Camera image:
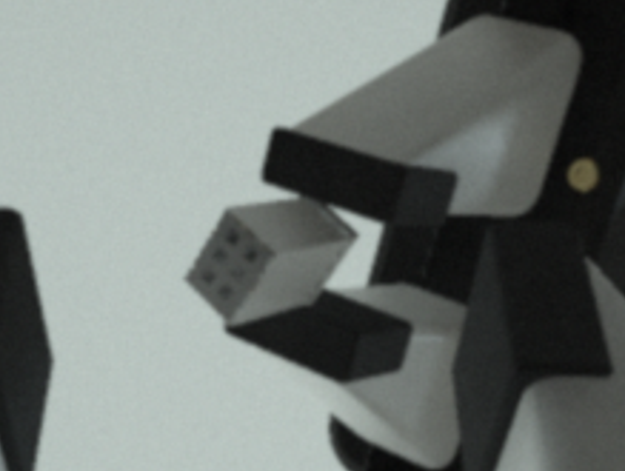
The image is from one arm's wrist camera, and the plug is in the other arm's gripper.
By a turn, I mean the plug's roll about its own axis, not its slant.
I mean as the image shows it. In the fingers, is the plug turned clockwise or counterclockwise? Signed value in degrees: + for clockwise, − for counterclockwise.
23
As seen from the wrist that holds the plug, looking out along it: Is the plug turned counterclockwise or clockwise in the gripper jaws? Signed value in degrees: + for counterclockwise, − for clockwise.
23
